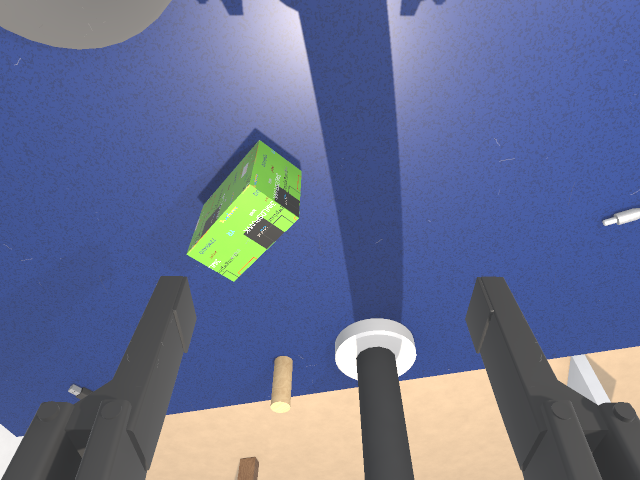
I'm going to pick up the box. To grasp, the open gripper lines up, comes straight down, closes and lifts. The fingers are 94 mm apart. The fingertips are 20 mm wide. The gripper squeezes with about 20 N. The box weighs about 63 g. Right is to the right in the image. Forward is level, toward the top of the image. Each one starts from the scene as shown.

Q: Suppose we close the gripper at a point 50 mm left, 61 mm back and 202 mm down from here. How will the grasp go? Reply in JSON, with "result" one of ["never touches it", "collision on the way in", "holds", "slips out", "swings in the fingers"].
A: {"result": "slips out"}

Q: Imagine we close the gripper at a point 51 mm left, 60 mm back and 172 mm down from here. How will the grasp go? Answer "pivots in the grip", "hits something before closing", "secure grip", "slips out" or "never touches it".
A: slips out

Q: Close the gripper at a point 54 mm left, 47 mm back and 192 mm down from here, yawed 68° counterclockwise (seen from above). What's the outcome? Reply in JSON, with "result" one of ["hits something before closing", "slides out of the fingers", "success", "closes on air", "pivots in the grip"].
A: {"result": "hits something before closing"}

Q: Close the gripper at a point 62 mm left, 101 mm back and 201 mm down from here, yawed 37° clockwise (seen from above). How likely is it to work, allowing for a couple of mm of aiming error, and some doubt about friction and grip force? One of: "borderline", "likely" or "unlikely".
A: likely

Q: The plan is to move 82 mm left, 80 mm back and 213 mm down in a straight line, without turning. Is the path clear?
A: No.

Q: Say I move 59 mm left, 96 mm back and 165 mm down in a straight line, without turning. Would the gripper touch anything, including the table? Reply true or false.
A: false

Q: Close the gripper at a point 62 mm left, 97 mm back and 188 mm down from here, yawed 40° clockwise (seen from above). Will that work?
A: Yes.

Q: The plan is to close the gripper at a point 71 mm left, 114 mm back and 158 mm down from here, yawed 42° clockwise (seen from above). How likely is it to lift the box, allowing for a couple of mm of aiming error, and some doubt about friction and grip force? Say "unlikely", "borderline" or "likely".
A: unlikely

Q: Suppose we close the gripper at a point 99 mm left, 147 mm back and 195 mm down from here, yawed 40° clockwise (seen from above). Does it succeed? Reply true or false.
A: false

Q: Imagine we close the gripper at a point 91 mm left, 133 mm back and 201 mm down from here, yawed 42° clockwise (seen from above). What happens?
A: It's held firmly, and lifts cleanly.

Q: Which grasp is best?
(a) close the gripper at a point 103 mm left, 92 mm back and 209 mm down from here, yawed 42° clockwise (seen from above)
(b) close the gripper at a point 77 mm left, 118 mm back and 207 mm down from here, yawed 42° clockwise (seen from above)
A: (b)

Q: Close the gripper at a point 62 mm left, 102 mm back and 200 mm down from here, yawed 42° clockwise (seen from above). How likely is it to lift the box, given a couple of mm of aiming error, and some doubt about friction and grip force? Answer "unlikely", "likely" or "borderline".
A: likely
